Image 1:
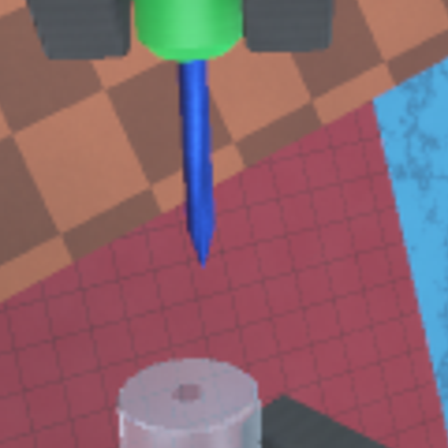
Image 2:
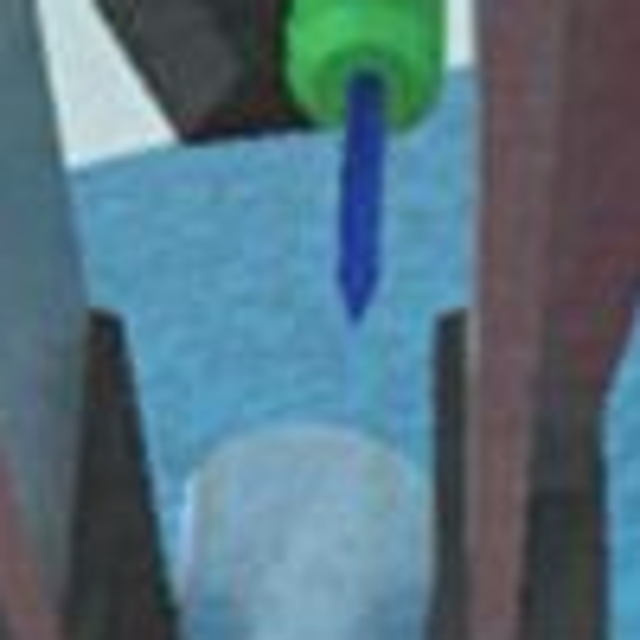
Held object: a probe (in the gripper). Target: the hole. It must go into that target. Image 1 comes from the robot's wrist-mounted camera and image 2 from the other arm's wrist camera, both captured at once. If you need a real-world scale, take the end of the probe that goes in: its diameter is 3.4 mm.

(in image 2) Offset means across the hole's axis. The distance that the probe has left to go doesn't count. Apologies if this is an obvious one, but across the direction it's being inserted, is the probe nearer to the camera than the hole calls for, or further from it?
nearer

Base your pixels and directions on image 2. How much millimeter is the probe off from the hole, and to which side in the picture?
2.6 mm to the right
